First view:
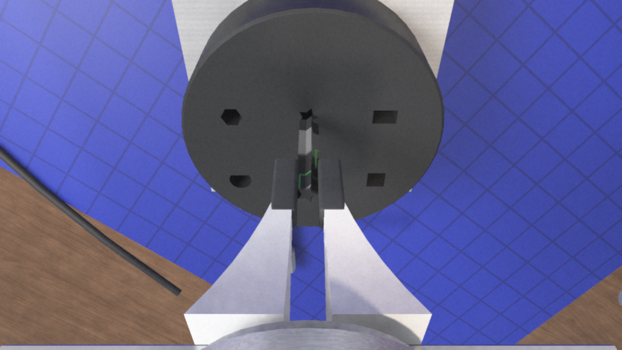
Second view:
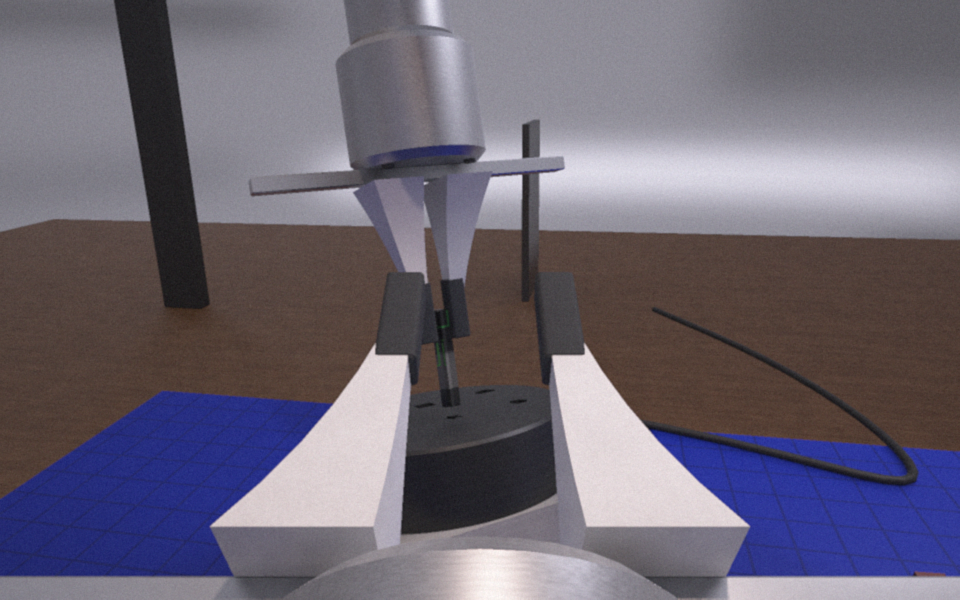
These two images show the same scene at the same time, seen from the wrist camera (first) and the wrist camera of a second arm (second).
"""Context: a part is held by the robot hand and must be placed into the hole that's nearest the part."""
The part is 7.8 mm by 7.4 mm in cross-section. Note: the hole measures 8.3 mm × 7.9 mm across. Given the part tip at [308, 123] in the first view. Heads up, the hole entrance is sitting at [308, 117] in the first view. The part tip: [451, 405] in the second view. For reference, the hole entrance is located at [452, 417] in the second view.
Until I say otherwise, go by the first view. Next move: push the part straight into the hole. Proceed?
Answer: Yes. It's lined up and straight, so guide it straight in.
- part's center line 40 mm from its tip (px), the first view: [307, 193]
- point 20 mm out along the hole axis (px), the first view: [308, 147]
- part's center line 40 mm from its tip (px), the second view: [439, 310]
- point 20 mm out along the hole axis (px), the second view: [446, 369]
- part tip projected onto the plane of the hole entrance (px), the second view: [452, 417]
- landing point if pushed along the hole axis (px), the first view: [308, 117]

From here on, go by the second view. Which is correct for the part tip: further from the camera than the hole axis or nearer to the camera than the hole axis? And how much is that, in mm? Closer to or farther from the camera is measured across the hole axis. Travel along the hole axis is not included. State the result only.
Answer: 0.0 mm
